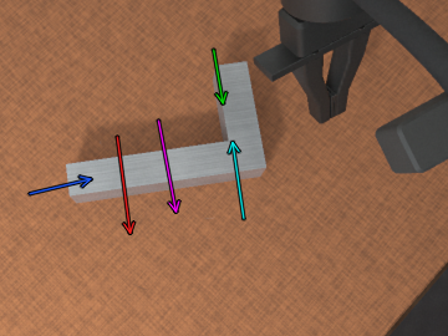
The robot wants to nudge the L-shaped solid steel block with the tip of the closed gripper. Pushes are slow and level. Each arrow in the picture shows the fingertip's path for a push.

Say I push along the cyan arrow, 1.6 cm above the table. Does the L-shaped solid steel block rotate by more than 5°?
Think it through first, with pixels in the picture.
The push goes from (243, 218) to (232, 142).
In the picture, it goes mostly up.
The center of mass is at (187, 151).
The push's line passes right of the center of mass.
Pushing up, right of the center of mass, turns it counterclockwise.
Answer: Yes
